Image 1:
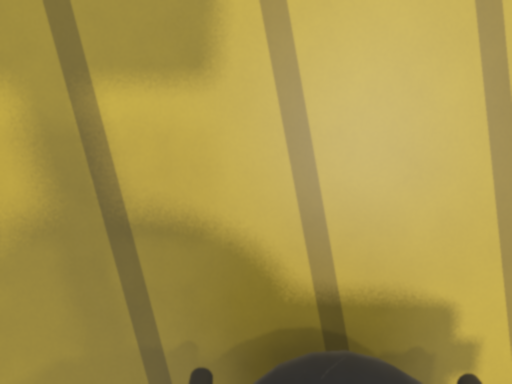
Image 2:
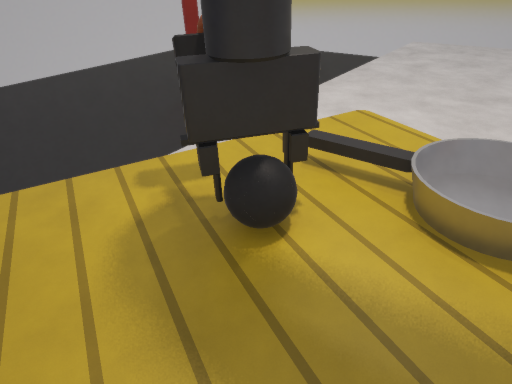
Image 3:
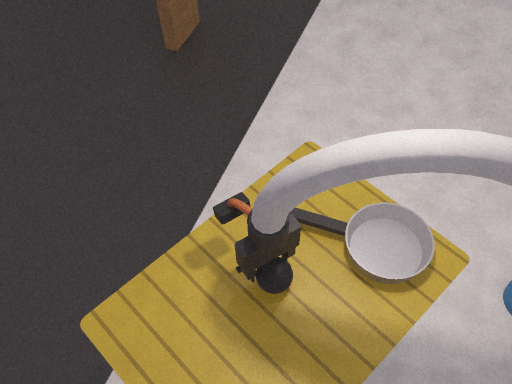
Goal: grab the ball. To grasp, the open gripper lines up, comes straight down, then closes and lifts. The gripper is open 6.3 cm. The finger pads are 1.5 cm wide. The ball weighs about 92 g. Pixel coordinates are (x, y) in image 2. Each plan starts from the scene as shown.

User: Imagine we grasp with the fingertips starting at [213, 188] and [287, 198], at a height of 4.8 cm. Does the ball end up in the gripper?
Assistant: No

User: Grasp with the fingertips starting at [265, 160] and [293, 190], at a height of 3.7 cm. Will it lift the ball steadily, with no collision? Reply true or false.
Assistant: false

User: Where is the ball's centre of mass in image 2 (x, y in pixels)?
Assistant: [260, 191]
